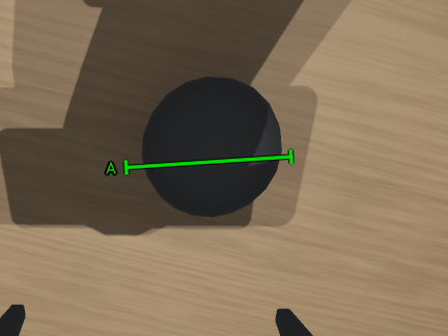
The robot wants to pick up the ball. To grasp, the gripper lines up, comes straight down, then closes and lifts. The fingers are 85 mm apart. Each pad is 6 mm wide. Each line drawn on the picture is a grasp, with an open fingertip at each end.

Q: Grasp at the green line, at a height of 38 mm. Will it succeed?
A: Yes.
